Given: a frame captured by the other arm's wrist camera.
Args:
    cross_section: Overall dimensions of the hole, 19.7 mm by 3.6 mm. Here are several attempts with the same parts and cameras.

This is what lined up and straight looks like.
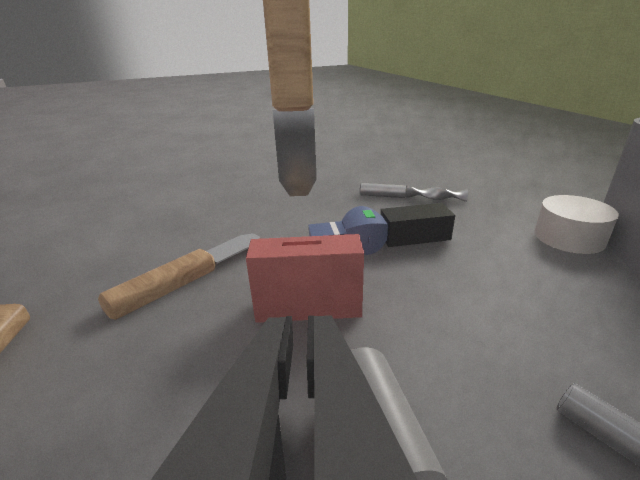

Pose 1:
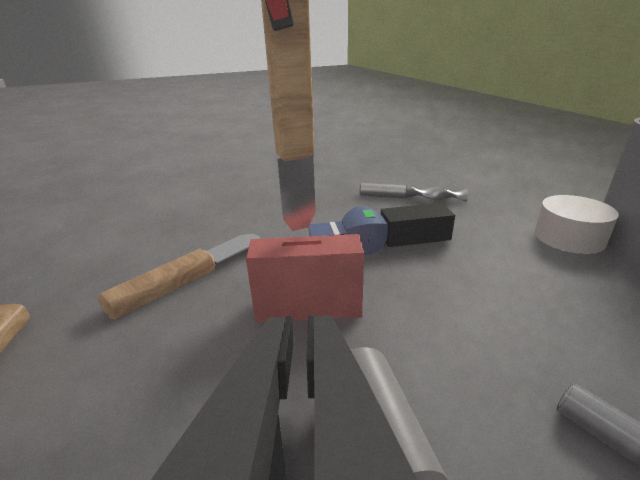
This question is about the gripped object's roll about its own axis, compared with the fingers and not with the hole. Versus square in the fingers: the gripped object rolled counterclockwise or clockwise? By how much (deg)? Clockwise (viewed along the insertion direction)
19.1 deg counterclockwise

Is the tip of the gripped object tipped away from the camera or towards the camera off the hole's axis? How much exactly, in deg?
3.1 deg away

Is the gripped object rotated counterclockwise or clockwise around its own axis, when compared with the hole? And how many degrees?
19.1 deg counterclockwise

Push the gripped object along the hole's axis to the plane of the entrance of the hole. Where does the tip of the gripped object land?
[300, 236]

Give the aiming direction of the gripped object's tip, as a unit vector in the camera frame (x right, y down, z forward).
[0.03, 0.84, 0.54]

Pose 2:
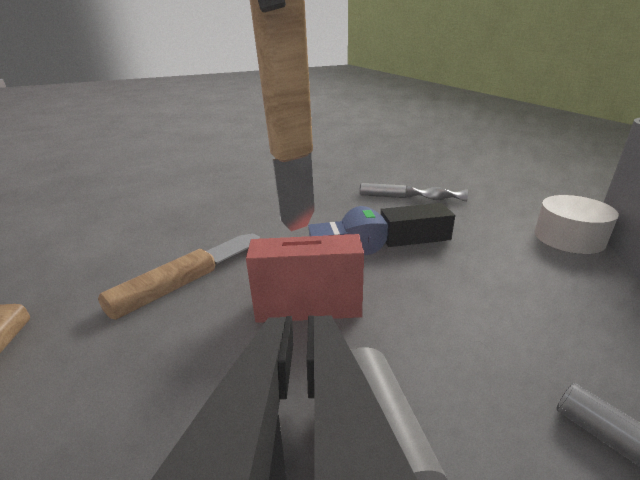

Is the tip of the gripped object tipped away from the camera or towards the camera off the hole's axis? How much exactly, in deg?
10.1 deg away

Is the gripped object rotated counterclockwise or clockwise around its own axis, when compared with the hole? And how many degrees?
24.7 deg counterclockwise

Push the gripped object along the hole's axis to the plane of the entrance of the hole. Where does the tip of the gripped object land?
[300, 245]

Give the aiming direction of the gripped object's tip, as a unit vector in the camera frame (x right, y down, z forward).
[0.04, 0.77, 0.64]

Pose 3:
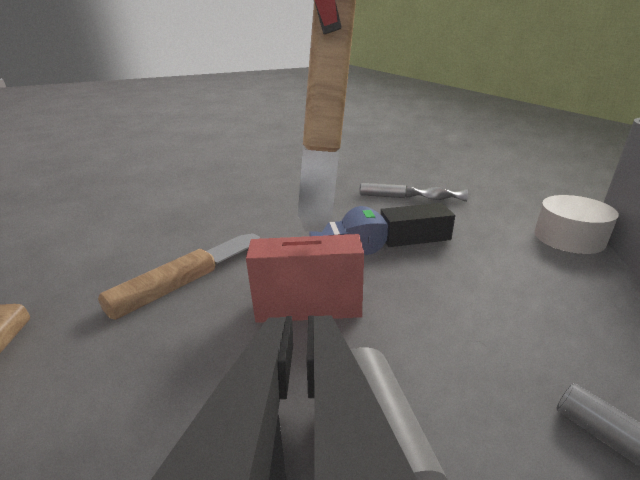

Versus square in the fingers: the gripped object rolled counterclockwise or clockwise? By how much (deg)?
7.1 deg counterclockwise

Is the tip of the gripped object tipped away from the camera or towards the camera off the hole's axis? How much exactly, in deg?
12.6 deg towards

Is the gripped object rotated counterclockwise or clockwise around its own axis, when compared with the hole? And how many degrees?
9.0 deg counterclockwise

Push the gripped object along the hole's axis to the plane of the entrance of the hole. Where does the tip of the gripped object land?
[313, 242]

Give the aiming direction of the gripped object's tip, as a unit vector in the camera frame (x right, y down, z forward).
[-0.09, 0.95, 0.29]

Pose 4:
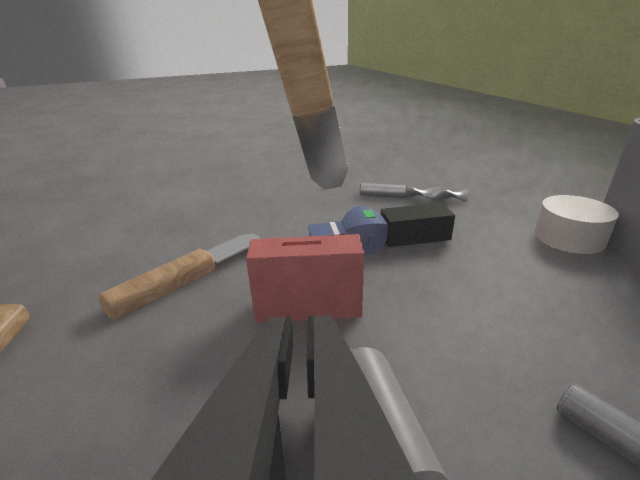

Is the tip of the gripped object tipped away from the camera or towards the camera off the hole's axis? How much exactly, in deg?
14.7 deg away

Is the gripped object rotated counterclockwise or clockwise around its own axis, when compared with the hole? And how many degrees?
2.5 deg clockwise

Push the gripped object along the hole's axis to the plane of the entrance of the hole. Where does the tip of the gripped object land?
[333, 241]

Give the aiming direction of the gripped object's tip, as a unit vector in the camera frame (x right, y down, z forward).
[0.22, 0.69, 0.69]

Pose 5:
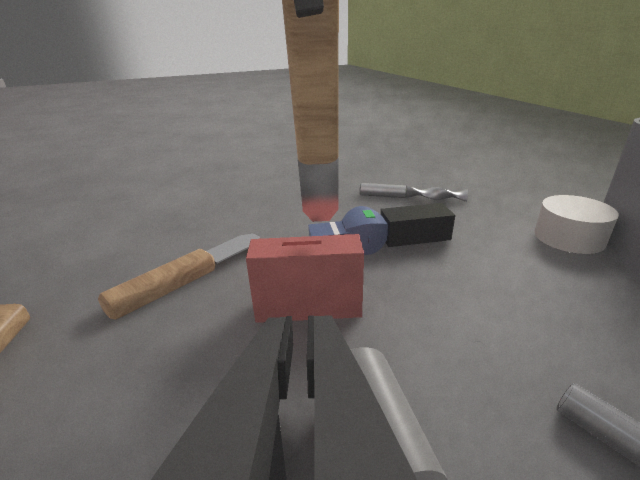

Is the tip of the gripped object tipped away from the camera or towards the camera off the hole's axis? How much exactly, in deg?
20.3 deg away

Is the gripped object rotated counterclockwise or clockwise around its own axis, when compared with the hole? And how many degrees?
0.0 deg

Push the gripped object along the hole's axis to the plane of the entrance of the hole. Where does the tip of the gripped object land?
[321, 238]

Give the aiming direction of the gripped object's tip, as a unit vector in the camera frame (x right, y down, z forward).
[0.04, 0.64, 0.77]

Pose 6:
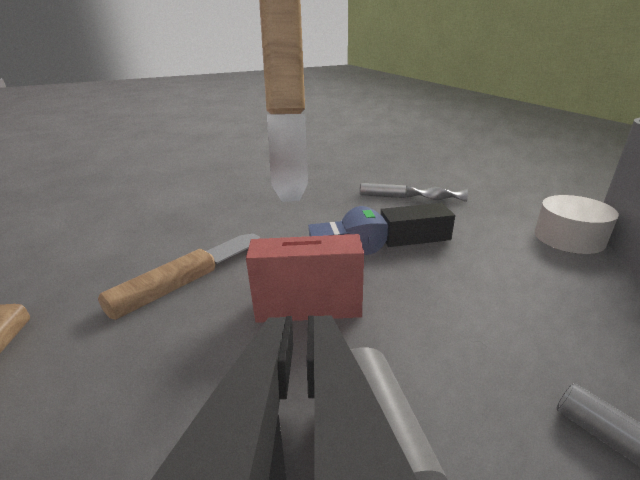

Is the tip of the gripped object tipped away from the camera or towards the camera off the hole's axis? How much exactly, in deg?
15.9 deg towards

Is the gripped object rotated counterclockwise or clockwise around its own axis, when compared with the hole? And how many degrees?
10.4 deg counterclockwise

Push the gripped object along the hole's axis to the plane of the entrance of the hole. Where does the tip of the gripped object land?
[293, 243]

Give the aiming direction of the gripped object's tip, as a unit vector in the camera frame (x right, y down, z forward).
[0.04, 0.97, 0.24]

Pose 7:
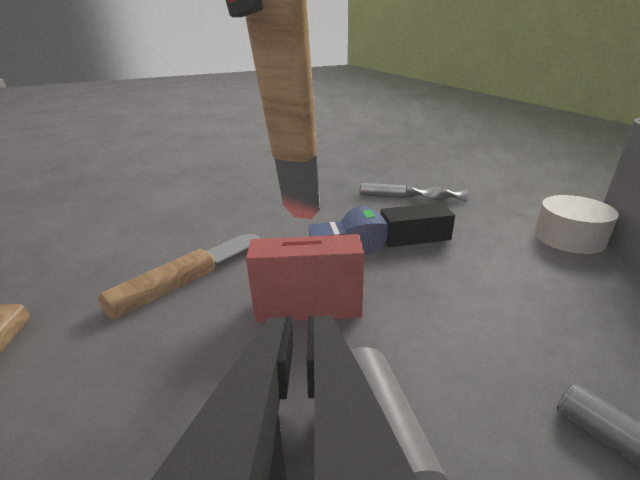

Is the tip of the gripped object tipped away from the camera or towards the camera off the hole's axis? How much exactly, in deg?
23.4 deg away

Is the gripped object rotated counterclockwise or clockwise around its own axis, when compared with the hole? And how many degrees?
14.4 deg clockwise

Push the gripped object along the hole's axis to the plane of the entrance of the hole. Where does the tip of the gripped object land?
[304, 246]

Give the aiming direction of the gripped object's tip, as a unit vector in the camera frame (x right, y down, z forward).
[0.05, 0.60, 0.80]
